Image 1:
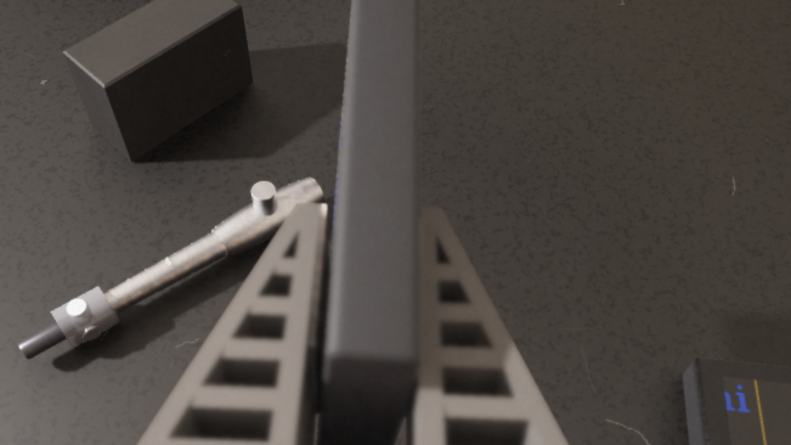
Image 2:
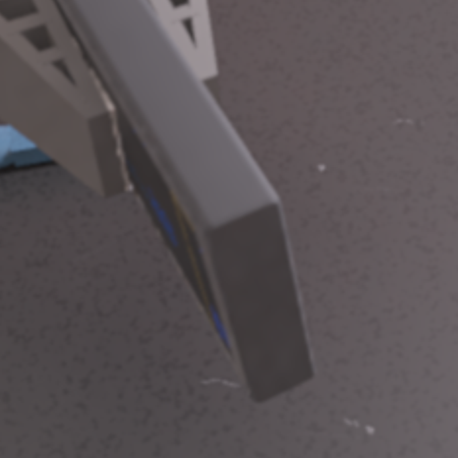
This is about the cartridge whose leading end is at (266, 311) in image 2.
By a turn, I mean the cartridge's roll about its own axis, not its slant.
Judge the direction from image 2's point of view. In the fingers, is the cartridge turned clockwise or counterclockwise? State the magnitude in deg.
5° counterclockwise

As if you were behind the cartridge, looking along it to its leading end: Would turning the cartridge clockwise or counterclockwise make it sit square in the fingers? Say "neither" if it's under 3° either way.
counterclockwise
